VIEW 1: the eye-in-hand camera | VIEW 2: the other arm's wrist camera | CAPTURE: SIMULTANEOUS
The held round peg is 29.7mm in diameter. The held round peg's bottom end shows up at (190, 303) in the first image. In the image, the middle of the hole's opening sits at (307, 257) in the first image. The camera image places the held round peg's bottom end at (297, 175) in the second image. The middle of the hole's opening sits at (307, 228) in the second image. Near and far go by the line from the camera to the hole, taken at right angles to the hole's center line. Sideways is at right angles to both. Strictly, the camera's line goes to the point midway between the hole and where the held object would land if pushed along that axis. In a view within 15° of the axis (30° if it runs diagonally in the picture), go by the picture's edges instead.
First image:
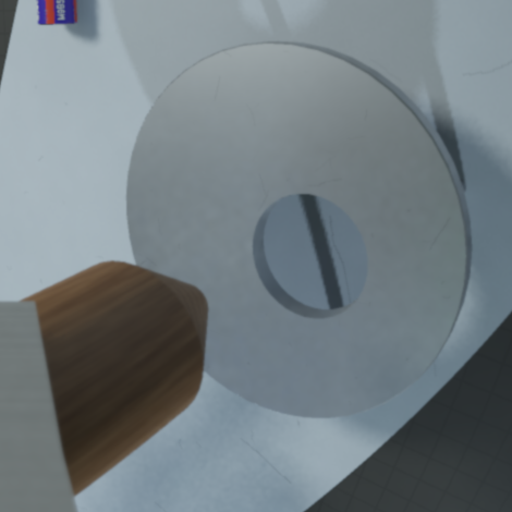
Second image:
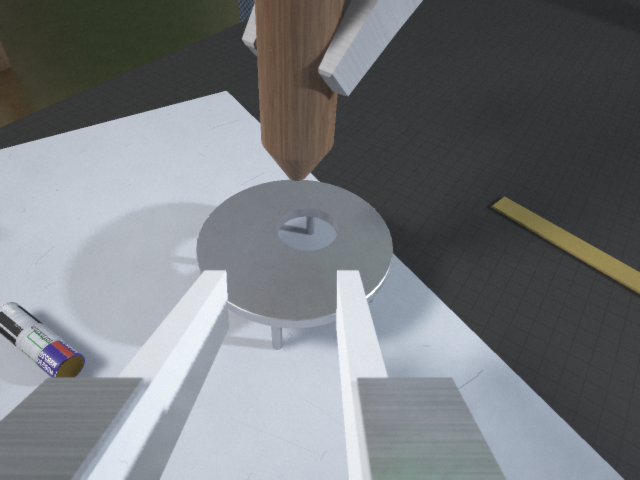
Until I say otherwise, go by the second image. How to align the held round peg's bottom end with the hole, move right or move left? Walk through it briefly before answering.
Tip at (297, 175), hole at (307, 228)
Gap along the axis ≈ 37.8 mm
Pushed straight in, it lands at (297, 236)
Its miss has a component of 10.3 px left
Scale that way ≈ 2.0 px/mm
Offset = 10.3 / 2.0 = 5.2 mm
Final answer: Right
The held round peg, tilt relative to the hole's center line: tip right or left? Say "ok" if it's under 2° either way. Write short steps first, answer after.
Tip at (297, 175)
50 mm back along its center line: (298, 62)
If it were straight, that would be at (296, 63)
The difference has a component of 2.0 px right
At about 2.77 px/mm, that's 2.0 / 2.77 = 0.7 mm
Its tail end leans asin(0.7 / 50) = 1° that way, so its tip points left
Final answer: ok
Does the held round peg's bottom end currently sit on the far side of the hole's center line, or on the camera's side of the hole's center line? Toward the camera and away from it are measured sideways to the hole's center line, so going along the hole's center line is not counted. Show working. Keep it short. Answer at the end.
The second image: tip at (297, 175), hole at (307, 228)
The first image: tip at (190, 303), hole at (307, 257)
Let g be the gap along the axis, d the offset away from the second image's camera, and s the offset to the right in the second image
s ≈ -5.2 mm
In the second image it looks 23.2 mm out along the axis: 0.72 g + 0.69 d + 0.01 s = 23.2
In the first image it looks 23.3 mm out along the axis: 0.52 g - 0.82 d + 0.22 s = 23.3
Solving: g = 37.9 mm, d = -5.8 mm
Final answer: Camera's side
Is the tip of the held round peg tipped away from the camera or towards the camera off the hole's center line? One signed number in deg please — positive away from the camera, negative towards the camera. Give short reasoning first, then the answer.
If it were straight, the held round peg would be seen about 53° from end-on
It's seen about 54° from end-on
Its tail end leans 54 - 53 = 1° away from the camera, so its tip points towards the camera
Final answer: -1
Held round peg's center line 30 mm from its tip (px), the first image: (82, 373)
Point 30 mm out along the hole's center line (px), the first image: (244, 306)
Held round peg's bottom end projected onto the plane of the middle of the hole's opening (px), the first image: (280, 245)
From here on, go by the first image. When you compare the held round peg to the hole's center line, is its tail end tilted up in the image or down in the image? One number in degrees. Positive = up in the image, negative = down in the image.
-1
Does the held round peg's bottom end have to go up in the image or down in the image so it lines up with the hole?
Down
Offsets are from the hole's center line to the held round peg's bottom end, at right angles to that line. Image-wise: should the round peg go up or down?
Down
